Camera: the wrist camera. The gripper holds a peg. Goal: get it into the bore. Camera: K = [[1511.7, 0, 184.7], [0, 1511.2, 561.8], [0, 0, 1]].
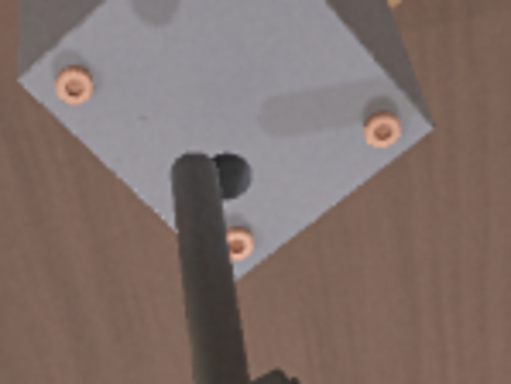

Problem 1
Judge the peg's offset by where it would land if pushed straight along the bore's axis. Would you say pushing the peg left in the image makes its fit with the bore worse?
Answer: Yes
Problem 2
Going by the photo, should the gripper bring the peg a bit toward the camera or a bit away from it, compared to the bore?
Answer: A bit away from the camera, 8.0 mm.
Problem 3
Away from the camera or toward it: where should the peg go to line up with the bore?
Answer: Away from it
